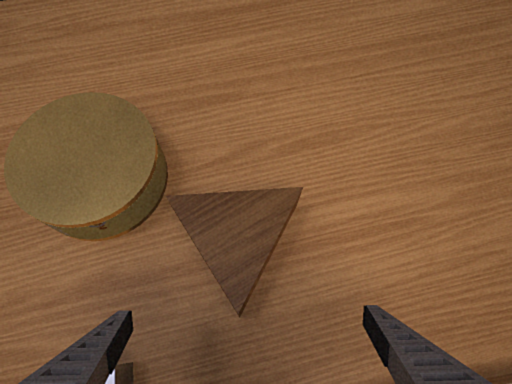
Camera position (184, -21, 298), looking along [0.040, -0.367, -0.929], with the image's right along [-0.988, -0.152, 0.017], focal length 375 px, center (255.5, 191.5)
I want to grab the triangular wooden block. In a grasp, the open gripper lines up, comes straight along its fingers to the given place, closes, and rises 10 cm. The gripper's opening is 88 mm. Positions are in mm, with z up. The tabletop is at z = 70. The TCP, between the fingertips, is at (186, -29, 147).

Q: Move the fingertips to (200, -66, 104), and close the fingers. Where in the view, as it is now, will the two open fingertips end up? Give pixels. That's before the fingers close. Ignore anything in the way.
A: (149, 246) and (316, 243)

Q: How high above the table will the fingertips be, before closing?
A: 34 mm

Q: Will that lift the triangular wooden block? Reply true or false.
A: false

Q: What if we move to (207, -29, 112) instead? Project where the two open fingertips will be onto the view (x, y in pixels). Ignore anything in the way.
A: (109, 316) and (296, 312)

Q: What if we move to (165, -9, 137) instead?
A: (179, 383) and (407, 377)
